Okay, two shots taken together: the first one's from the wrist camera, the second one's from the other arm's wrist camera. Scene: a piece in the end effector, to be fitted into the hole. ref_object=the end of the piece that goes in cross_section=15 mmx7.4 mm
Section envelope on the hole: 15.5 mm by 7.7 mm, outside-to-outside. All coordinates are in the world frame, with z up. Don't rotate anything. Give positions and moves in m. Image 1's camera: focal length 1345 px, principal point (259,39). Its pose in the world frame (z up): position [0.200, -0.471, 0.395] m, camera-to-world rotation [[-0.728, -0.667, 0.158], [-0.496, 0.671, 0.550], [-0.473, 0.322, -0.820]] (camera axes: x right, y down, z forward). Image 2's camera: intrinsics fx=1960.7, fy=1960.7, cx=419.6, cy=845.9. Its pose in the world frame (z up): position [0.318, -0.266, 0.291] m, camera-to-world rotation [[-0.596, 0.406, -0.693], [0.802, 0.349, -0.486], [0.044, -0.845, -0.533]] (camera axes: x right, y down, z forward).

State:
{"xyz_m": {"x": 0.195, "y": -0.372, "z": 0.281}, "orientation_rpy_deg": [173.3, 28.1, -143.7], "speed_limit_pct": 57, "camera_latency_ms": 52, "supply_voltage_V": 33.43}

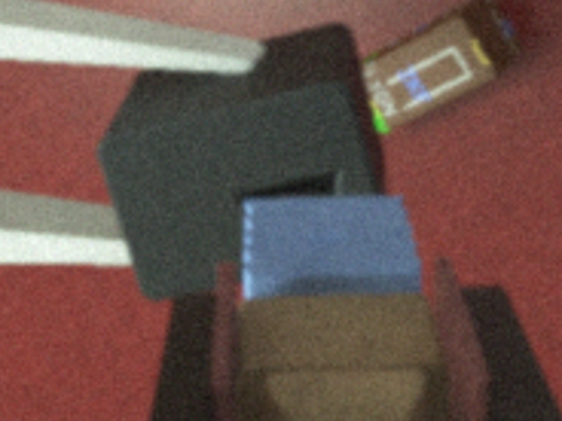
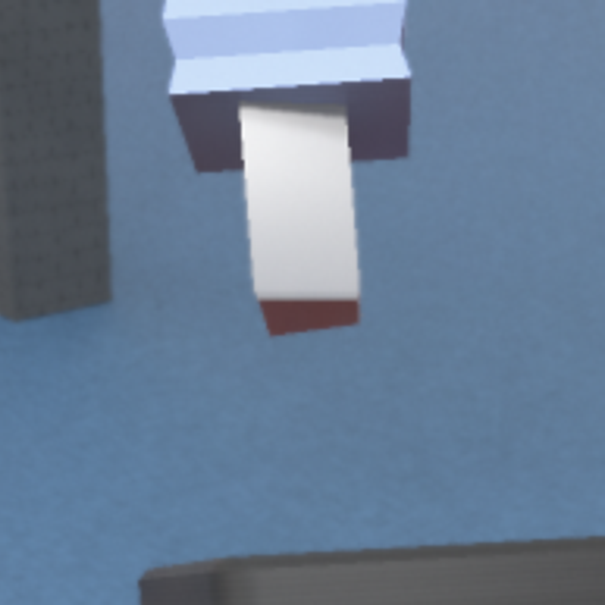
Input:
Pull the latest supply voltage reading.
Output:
33.43 V
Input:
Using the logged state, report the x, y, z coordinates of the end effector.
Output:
{"x": 0.195, "y": -0.372, "z": 0.281}
